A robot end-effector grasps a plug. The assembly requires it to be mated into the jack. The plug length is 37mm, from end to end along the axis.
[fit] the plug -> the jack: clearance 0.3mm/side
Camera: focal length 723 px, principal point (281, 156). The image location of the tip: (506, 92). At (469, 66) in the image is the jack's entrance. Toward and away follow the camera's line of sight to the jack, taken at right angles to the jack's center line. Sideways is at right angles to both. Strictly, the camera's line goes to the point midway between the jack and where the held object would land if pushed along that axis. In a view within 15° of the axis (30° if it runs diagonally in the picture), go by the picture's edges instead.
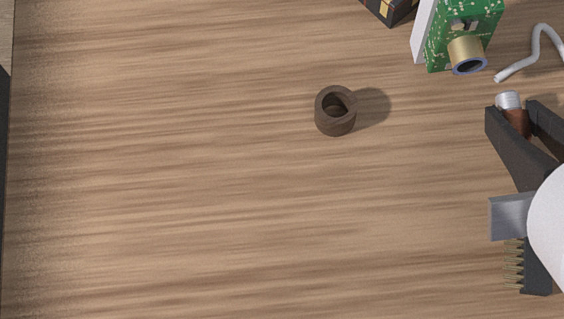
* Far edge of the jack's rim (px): (471, 71)
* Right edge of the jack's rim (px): (482, 62)
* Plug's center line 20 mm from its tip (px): (512, 123)
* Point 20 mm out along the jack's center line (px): (478, 97)
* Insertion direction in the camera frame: [-0.14, -0.92, 0.36]
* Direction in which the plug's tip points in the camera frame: [-0.10, -0.96, 0.28]
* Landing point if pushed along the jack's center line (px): (503, 81)
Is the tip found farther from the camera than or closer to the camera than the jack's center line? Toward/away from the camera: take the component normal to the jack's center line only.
Farther
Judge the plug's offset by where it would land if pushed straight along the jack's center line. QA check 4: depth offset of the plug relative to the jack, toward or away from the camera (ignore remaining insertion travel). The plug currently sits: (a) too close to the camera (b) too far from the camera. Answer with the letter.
b
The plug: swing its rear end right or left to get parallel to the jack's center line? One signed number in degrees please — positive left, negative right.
-4
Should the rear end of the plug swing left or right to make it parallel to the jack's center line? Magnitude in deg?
Right, 4°
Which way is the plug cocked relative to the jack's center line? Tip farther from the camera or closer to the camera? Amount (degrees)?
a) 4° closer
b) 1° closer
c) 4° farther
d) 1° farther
a
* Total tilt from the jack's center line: 6°
